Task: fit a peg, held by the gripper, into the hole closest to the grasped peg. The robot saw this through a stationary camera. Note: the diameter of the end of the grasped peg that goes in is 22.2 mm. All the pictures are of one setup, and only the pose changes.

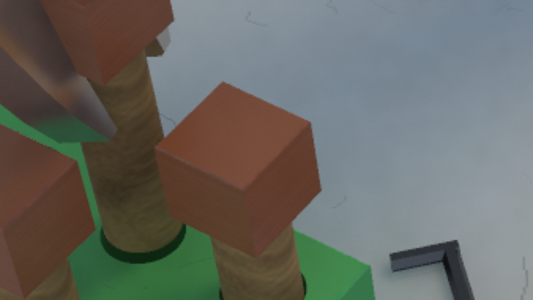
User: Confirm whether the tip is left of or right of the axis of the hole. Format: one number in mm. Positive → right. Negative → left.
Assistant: 0.5
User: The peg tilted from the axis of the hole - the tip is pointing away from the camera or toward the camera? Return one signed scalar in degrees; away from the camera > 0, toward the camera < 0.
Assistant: 0
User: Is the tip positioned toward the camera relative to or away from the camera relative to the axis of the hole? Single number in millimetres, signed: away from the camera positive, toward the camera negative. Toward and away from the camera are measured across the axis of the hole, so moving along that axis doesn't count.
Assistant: 0.9
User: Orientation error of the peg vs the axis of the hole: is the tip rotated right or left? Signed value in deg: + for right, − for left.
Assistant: 0
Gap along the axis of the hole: 0.4 mm

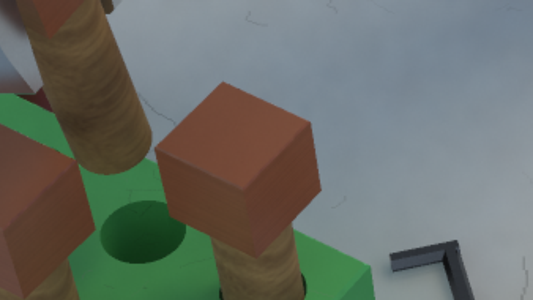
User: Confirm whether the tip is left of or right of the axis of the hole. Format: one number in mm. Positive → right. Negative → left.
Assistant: -2.0
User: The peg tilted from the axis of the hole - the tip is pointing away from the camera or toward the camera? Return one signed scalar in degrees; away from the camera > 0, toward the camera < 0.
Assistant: 9
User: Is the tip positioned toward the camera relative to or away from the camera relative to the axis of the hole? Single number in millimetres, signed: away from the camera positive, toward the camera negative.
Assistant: 6.6
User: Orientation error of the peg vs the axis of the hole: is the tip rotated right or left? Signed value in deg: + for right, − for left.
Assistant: 5
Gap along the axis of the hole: 29.0 mm

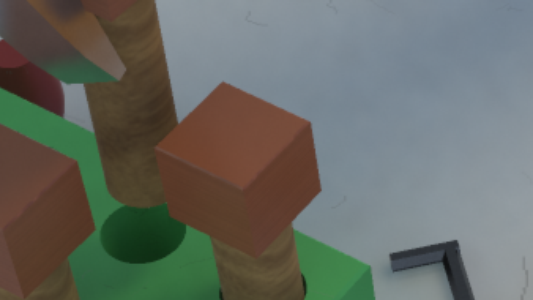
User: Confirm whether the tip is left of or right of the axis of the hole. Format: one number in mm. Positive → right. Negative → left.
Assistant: 4.4
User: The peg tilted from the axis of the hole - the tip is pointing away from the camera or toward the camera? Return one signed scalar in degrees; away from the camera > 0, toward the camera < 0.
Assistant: -2
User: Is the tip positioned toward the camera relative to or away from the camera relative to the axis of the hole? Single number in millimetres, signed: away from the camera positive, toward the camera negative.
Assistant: -3.4
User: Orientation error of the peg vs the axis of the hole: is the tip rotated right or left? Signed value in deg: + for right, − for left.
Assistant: -1
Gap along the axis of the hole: 21.5 mm

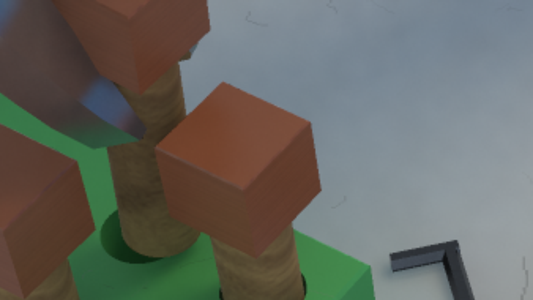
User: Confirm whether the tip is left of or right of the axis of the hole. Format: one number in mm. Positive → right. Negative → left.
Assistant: 5.2
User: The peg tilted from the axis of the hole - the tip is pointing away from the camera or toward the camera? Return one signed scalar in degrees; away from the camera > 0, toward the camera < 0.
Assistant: 2
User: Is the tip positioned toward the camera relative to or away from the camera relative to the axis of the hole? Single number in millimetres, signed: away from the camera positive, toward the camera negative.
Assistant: -3.8
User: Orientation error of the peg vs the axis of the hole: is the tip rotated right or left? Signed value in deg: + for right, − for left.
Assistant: -3
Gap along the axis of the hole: 2.2 mm
